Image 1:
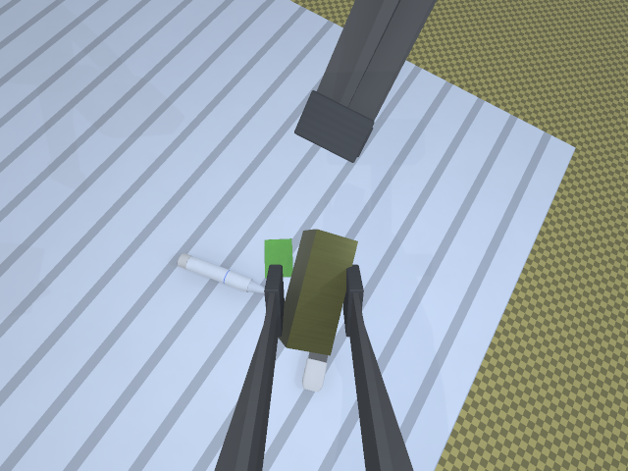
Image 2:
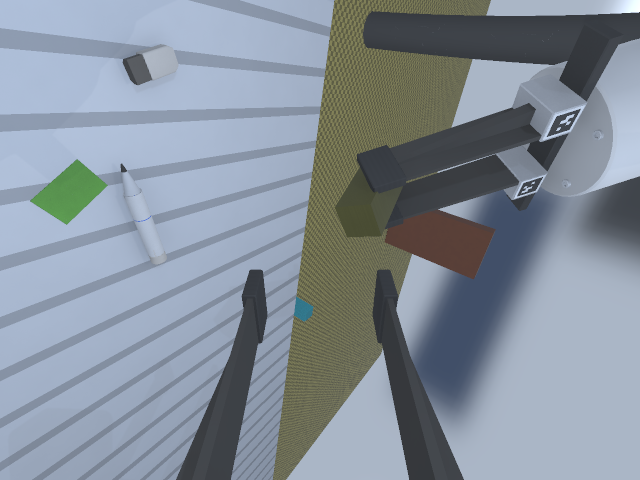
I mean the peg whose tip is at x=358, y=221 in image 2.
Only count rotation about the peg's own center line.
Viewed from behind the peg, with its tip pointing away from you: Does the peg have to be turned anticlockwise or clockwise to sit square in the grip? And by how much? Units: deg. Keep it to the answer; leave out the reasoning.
19.2° anticlockwise
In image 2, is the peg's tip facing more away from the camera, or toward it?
Toward
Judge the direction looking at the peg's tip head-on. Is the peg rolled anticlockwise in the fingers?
Yes
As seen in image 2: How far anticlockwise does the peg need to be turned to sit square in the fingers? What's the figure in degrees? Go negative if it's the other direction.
-19.2
